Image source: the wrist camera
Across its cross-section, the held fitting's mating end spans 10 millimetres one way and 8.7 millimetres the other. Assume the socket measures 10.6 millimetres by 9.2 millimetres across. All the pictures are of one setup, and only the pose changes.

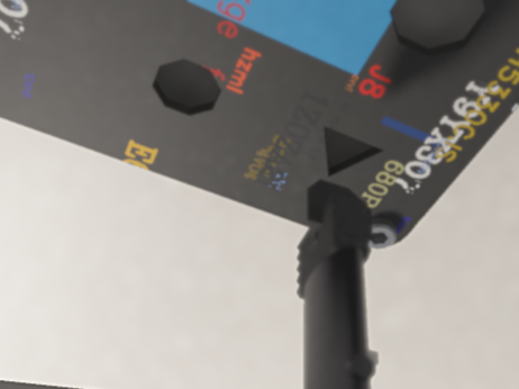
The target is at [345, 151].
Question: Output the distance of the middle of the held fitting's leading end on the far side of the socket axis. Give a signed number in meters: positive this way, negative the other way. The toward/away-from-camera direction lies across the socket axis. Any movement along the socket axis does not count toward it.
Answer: -0.0012
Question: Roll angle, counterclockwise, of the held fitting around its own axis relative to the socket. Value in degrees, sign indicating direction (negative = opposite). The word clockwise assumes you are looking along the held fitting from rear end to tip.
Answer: 2
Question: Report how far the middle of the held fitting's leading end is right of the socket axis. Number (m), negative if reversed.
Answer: -0.0021
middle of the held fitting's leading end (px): [330, 189]
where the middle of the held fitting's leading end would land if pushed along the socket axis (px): [331, 145]

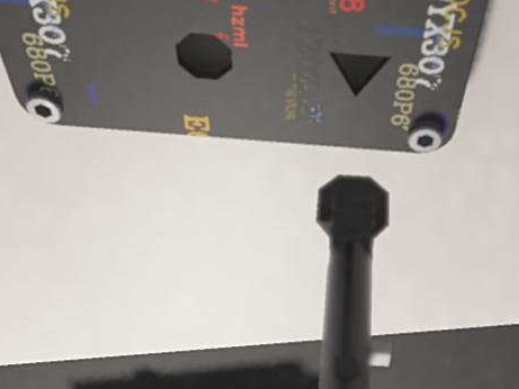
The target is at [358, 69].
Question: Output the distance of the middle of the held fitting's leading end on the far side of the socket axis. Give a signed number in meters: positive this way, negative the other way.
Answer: -0.0020
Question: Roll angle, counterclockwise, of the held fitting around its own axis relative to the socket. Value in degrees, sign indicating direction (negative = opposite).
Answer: 2
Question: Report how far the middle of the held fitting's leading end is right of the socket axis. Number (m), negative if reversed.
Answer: 0.0001
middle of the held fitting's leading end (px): [353, 181]
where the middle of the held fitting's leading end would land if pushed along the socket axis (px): [359, 59]

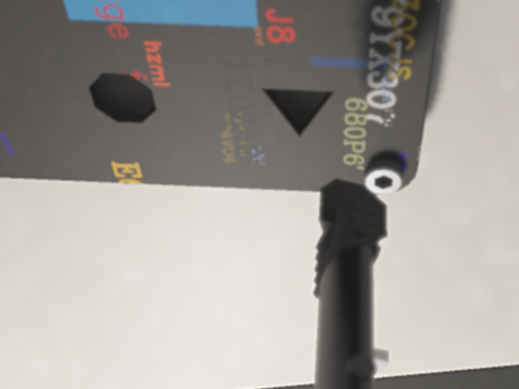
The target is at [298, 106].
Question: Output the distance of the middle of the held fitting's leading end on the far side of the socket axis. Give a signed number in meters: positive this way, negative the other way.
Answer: 0.0066
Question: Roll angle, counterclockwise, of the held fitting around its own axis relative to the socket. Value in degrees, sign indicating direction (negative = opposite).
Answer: -18
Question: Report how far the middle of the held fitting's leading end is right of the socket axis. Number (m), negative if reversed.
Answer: 0.0082
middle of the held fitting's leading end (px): [347, 187]
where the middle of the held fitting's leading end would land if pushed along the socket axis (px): [350, 143]

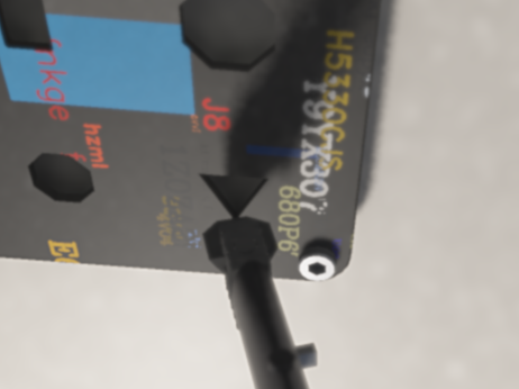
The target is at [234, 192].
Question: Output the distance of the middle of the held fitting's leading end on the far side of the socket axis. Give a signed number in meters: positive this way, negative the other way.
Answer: 0.0041
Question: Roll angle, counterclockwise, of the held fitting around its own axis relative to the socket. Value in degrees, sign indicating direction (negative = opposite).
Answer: 3
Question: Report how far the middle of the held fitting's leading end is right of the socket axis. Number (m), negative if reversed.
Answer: 0.0007
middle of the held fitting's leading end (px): [232, 225]
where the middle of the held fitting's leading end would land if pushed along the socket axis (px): [234, 212]

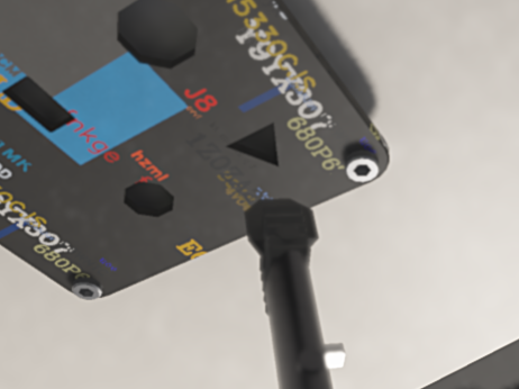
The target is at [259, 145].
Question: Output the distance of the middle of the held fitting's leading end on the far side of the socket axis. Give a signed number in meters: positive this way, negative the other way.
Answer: -0.0091
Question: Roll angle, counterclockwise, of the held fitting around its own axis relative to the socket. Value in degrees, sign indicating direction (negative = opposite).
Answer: -38
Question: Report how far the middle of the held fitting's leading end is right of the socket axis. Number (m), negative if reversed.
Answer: 0.0031
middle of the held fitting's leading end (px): [274, 205]
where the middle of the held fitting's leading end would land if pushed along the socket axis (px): [279, 106]

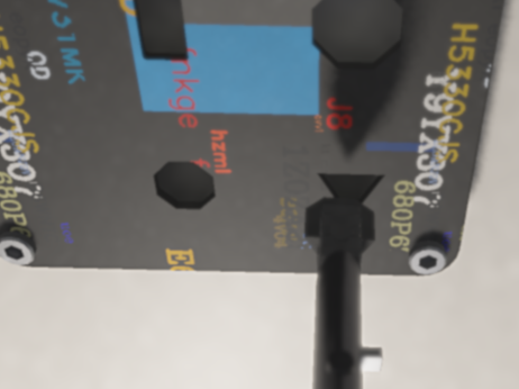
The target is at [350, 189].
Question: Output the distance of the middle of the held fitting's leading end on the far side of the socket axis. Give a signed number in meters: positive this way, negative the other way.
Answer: -0.0011
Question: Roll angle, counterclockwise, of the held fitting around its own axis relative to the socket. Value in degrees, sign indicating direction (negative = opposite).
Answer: -2
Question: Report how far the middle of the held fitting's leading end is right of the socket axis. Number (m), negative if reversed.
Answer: -0.0018
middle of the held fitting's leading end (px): [338, 204]
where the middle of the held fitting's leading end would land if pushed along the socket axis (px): [339, 184]
